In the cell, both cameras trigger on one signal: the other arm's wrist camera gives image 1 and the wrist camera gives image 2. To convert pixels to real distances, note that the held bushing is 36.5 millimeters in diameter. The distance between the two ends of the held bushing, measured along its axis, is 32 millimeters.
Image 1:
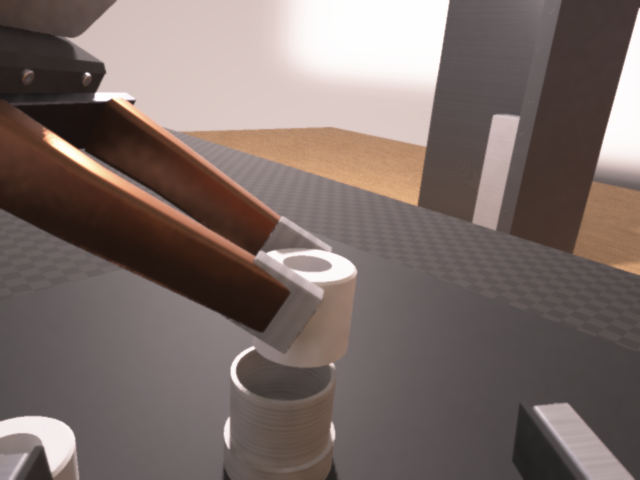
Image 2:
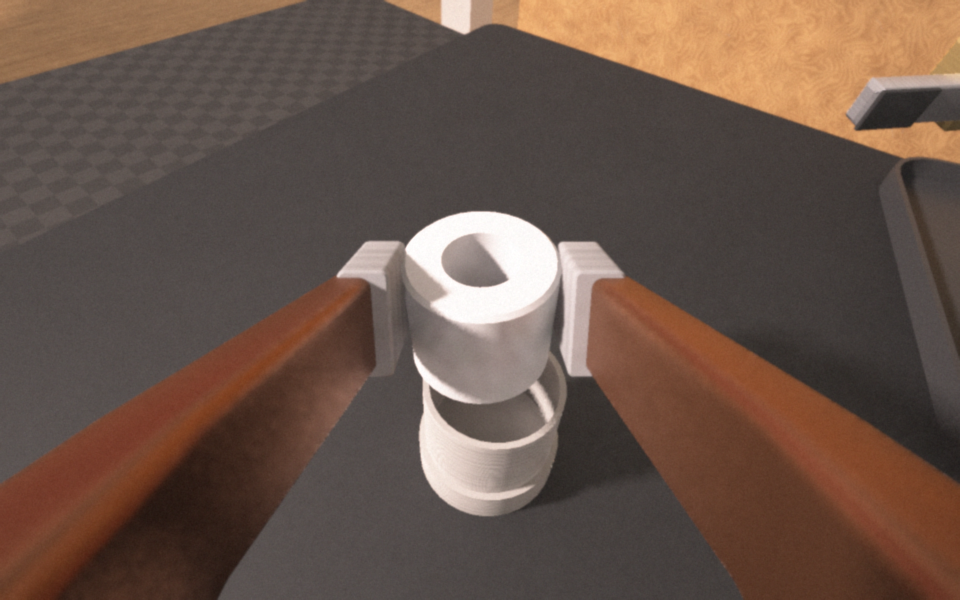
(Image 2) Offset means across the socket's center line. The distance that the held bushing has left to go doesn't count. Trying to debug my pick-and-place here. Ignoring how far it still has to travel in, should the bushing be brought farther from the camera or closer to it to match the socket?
Closer
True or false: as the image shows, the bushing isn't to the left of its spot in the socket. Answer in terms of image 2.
False
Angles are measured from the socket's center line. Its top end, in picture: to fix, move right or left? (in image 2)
right
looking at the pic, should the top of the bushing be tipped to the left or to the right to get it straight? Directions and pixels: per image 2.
right
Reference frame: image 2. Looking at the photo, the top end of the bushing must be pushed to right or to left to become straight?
right
